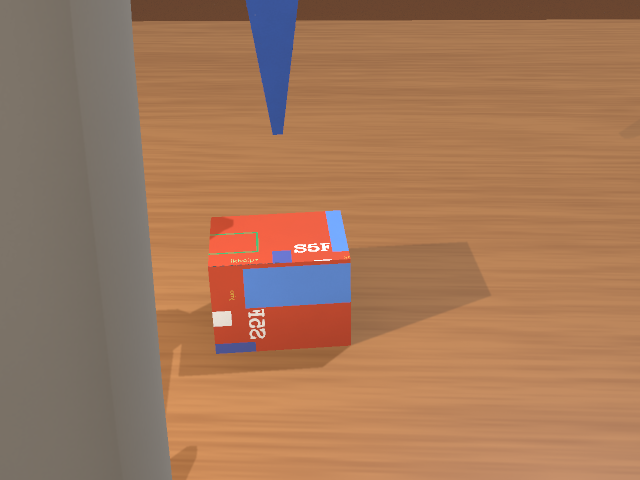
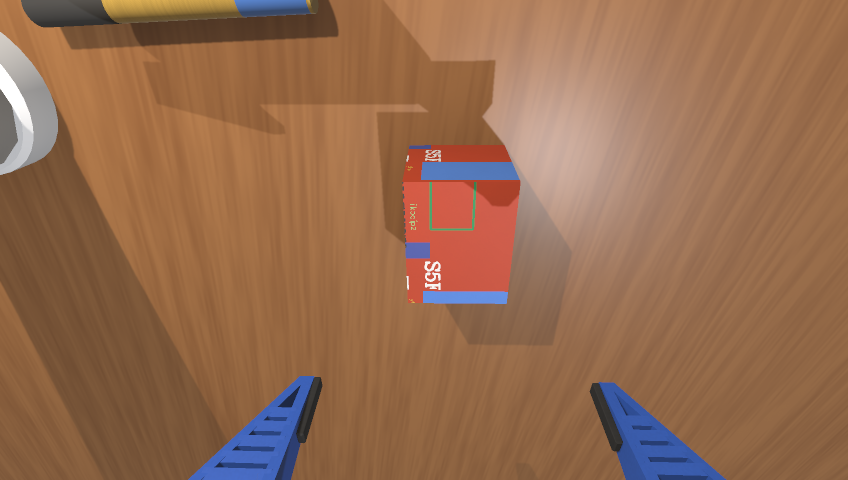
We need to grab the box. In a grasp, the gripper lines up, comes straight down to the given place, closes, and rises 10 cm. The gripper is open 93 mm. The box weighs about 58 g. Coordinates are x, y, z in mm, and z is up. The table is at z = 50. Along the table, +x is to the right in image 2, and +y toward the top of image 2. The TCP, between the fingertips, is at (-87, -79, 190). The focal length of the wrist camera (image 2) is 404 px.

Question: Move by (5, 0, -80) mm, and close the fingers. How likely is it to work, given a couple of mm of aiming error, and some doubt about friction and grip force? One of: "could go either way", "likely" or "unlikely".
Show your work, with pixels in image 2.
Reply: Open fingertips: (370, 255) and (551, 257)
Their height above the table: 60 mm
Way in: clear.
Between the pads: nothing. They close 5 mm short of it.
Answer: unlikely

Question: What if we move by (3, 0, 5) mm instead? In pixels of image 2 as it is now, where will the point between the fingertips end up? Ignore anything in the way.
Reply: (465, 395)

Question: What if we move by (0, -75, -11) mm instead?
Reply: (447, 472)

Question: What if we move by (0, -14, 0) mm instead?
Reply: (454, 410)

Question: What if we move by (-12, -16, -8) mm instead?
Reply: (422, 394)
